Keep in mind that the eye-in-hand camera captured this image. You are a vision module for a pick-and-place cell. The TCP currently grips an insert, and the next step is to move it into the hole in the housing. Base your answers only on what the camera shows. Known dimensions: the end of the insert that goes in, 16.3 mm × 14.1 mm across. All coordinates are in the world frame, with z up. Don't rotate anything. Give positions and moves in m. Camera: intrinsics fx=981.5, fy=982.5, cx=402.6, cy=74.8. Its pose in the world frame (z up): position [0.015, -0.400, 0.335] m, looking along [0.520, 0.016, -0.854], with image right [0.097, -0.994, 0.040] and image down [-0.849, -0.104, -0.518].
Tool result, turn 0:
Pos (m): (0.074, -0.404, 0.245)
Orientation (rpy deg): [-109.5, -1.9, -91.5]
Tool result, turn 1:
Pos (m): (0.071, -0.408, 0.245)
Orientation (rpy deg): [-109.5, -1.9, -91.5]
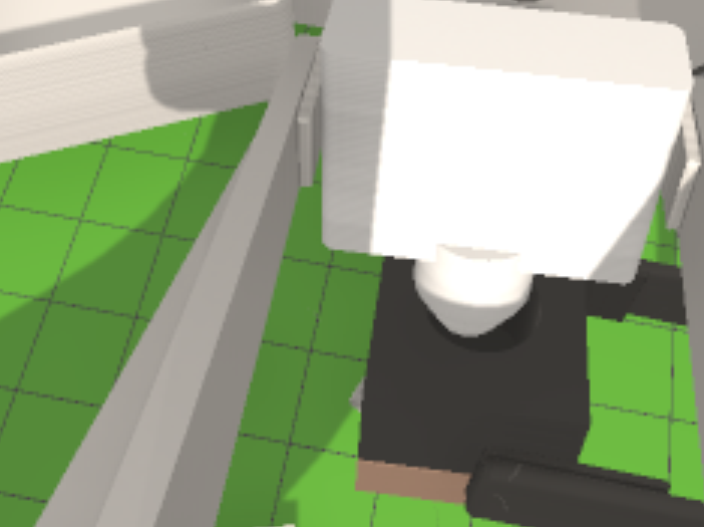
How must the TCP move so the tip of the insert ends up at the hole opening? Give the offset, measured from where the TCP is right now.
(0.005, -0.003, -0.009)
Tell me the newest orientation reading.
[-109.5, -1.9, -91.5]
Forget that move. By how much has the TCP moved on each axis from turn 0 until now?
(-0.003, -0.004, 0.000)
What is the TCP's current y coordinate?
-0.408
